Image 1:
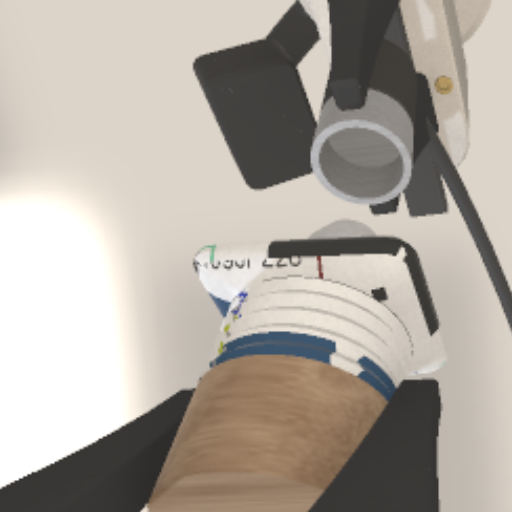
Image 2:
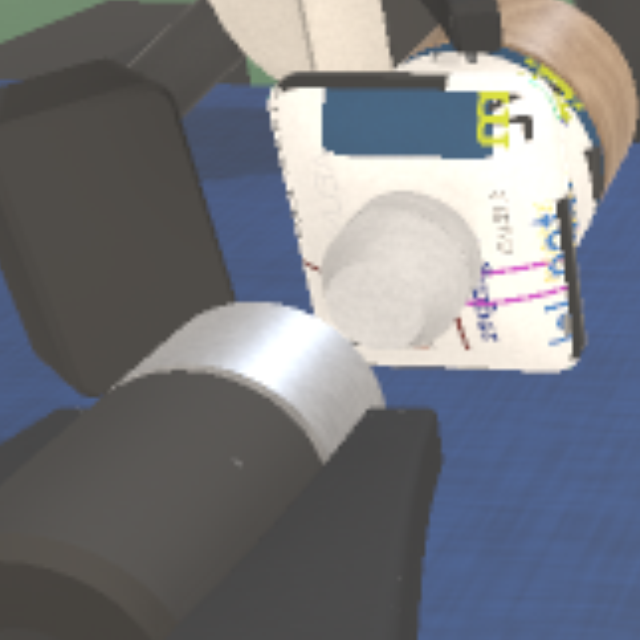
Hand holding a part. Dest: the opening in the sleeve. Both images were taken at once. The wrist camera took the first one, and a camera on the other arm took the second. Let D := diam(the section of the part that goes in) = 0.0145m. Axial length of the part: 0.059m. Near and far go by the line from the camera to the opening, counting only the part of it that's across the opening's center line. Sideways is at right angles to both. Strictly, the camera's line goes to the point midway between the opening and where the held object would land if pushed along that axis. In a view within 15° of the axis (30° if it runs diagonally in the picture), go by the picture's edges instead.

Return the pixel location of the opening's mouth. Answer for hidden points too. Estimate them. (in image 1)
[361, 164]

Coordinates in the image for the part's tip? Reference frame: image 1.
[351, 240]

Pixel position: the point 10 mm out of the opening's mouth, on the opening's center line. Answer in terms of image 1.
[357, 191]

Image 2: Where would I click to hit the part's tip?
[374, 307]

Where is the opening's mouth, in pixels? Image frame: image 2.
[271, 408]

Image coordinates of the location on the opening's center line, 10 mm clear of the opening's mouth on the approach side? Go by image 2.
[310, 363]

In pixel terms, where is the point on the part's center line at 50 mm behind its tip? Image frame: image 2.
[511, 123]

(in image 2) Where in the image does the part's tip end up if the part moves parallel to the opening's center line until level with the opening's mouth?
[294, 401]

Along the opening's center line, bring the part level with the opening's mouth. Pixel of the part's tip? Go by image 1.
[361, 173]

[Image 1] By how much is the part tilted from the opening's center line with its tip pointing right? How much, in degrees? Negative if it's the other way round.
6

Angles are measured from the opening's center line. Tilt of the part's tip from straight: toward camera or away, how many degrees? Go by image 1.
Toward, 7°

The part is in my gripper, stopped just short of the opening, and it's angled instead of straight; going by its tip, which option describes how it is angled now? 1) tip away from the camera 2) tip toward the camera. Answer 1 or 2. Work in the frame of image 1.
2

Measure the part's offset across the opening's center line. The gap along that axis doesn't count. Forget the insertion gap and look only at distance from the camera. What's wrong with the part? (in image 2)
Too close to the camera.

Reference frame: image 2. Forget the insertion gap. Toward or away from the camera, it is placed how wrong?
Too much toward the camera

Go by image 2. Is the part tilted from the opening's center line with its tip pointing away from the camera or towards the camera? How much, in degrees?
away, 8 deg

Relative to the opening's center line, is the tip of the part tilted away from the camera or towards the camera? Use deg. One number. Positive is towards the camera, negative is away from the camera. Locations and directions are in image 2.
-8
